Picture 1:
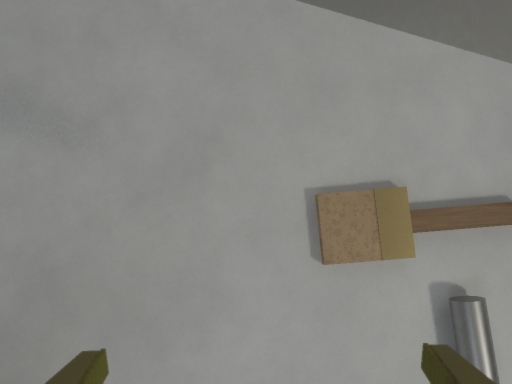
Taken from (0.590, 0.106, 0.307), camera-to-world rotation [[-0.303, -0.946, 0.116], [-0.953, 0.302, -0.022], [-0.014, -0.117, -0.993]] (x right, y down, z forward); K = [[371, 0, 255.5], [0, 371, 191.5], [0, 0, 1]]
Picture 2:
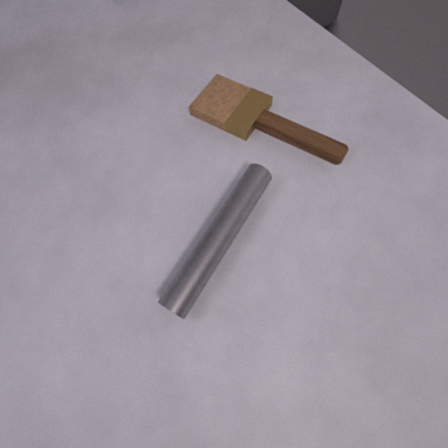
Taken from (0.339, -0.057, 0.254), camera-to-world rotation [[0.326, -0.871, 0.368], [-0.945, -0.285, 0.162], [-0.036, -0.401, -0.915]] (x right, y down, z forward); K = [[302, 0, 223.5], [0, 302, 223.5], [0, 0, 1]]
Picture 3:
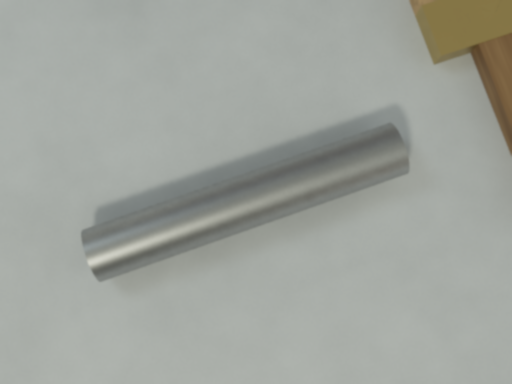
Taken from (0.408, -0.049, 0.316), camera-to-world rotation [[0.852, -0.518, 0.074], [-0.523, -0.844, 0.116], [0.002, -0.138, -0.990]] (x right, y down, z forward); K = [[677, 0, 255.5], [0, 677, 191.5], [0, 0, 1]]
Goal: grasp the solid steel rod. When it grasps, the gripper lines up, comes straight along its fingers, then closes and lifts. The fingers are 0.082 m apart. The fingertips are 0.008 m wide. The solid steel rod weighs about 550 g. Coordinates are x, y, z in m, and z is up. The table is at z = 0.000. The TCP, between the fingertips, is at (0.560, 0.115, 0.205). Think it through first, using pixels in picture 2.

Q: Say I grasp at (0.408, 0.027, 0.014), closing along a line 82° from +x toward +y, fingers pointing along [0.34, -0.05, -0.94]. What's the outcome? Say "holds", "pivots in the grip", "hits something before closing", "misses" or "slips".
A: Open fingertips: (127, 218) and (208, 258)
Their height above the table: 0.014 m
Way in: a finger hits the solid steel rod at (203, 263).
Answer: hits something before closing
